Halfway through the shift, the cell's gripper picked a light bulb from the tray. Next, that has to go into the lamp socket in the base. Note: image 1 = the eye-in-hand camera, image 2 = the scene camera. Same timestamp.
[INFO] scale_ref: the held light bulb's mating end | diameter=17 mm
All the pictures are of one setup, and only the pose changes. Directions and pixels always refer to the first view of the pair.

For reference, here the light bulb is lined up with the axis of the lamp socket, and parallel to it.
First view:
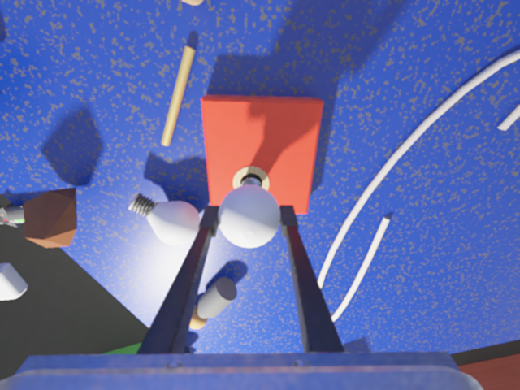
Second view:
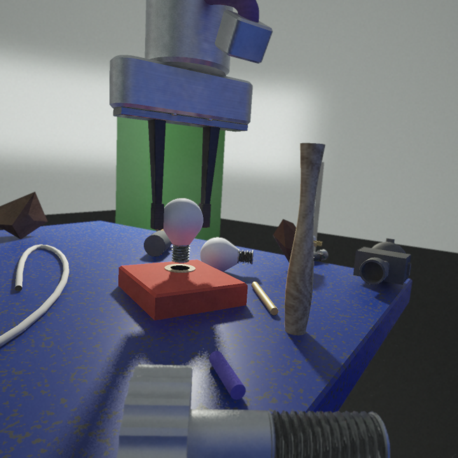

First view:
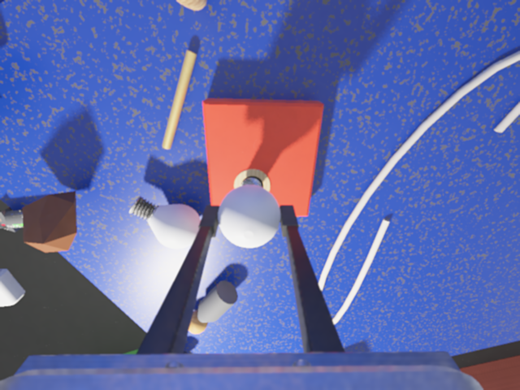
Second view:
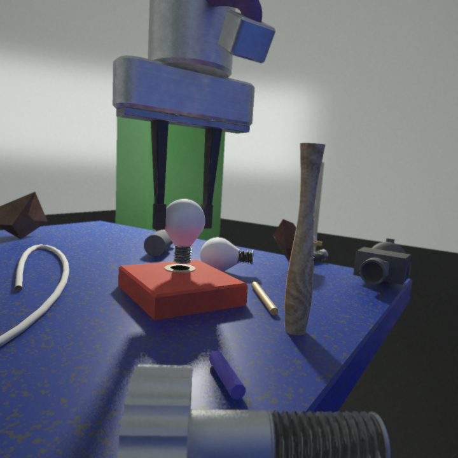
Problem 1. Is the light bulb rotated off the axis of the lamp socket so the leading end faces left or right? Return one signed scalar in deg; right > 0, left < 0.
+1

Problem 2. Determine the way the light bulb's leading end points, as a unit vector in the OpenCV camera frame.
[-0.01, -0.48, 0.88]
